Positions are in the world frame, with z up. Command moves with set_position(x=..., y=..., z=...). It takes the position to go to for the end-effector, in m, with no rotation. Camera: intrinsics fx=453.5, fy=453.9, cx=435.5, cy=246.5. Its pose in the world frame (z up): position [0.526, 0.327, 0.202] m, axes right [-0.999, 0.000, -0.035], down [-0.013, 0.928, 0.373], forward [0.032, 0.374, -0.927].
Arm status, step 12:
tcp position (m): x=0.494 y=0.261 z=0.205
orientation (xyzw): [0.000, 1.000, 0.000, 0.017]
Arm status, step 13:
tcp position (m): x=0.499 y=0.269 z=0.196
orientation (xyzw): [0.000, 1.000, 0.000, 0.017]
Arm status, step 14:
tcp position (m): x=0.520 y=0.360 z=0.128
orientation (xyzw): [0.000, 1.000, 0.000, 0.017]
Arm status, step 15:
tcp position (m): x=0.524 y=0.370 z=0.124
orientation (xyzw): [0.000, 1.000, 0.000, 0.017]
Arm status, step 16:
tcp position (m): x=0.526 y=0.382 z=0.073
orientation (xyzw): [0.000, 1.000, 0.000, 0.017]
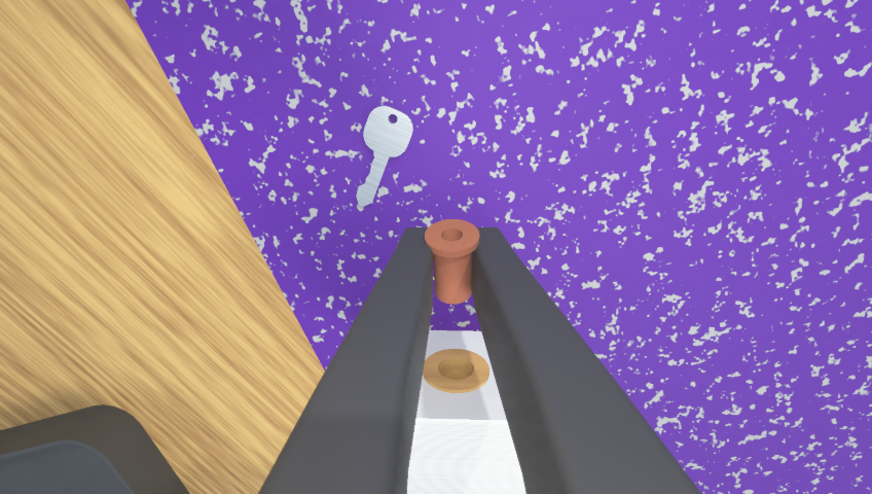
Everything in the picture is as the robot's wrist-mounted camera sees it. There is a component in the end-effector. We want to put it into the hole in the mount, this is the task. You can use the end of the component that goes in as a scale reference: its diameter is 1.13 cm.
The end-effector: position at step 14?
x=0.520 y=0.360 z=0.128
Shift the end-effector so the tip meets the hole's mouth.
set_position(x=0.525, y=0.410, z=0.073)
